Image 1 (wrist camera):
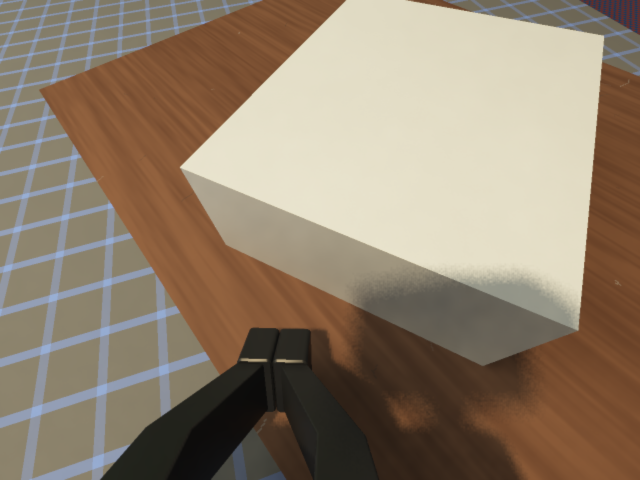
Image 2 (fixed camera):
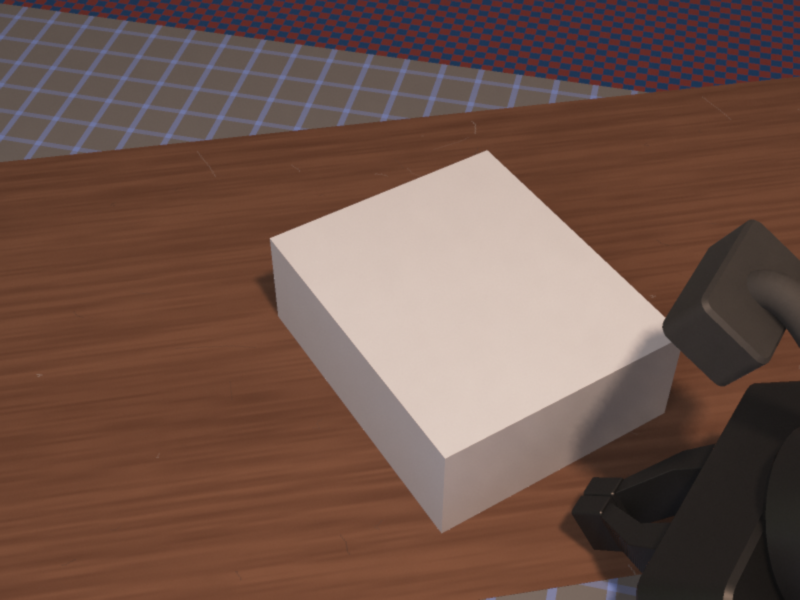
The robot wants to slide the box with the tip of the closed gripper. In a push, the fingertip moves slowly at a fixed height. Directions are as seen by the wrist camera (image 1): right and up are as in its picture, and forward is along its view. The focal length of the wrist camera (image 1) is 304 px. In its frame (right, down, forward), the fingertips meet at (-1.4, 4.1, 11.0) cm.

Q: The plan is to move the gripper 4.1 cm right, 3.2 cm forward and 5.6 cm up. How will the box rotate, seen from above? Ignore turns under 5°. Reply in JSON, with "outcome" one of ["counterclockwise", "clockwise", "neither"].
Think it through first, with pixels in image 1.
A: The push goes from (281, 352) to (378, 207).
In image 1, it goes mostly up.
The center of mass is at (407, 144). Projected to the push's height, it's at (402, 164).
The push's line passes through the center of mass.
Pushing up, through the center of mass, slides it with almost no turn.
Answer: {"outcome": "neither"}
